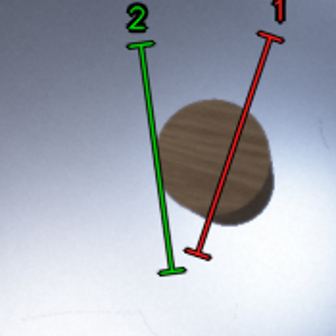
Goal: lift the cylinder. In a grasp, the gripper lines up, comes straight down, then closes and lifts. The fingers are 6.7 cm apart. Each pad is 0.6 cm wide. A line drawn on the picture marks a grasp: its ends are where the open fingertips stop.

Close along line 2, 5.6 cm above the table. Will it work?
No
